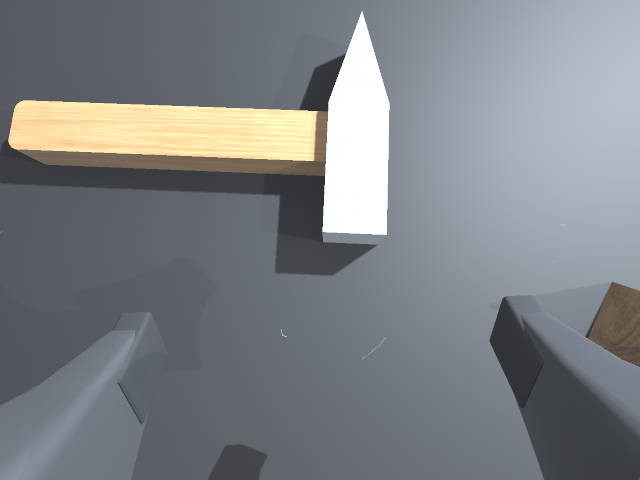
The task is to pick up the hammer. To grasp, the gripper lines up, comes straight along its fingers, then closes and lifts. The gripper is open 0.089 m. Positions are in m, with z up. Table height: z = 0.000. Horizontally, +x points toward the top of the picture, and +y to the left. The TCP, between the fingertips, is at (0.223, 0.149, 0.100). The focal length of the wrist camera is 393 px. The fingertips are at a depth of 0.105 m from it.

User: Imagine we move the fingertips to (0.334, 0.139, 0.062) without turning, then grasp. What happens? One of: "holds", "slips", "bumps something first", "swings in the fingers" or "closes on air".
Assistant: closes on air
